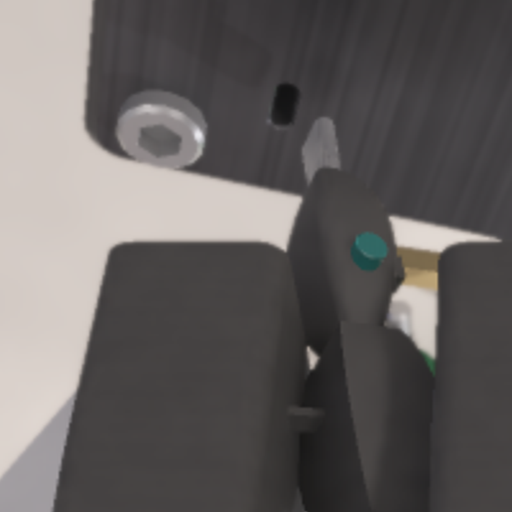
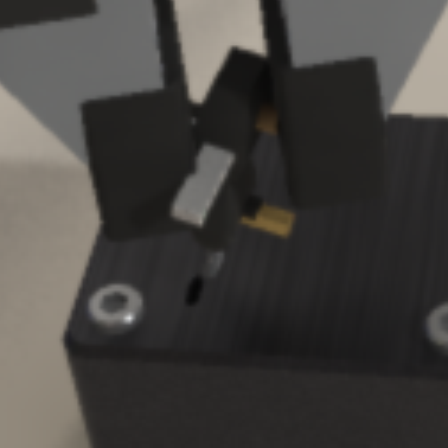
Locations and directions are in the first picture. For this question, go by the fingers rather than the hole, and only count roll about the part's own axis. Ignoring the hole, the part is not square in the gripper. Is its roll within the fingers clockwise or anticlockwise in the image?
Clockwise

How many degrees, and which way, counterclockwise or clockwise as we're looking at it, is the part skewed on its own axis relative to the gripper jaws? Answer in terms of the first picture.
26 degrees clockwise

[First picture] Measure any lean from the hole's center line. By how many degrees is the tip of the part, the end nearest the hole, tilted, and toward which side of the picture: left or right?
12° to the left

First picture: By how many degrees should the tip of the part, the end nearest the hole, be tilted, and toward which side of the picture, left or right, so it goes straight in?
12° to the right

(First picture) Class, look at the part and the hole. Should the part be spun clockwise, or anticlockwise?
anticlockwise

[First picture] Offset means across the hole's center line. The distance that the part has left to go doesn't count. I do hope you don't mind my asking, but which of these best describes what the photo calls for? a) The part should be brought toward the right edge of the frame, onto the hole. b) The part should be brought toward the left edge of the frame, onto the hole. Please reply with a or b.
b

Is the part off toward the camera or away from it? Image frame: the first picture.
toward
